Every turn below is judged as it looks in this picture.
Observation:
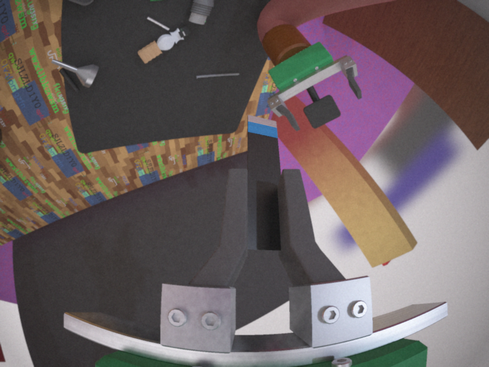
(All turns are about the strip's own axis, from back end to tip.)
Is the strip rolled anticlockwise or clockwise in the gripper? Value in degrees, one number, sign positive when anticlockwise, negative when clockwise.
-16
